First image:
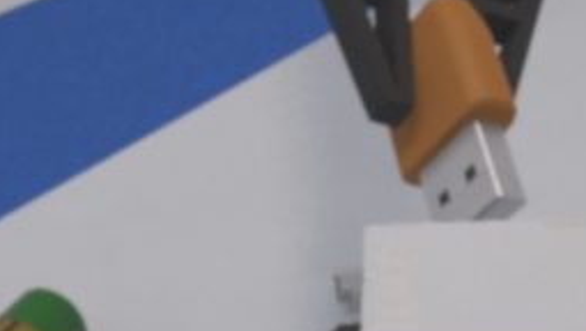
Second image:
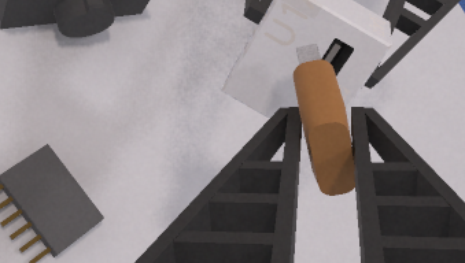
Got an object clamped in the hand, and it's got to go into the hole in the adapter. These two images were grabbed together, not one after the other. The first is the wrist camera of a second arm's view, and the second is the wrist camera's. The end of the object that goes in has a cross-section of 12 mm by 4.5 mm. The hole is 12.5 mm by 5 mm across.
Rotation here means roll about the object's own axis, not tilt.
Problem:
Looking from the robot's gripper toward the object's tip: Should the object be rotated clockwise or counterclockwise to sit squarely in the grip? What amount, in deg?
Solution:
clockwise, 8.8°
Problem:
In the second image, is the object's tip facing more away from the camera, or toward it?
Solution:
away
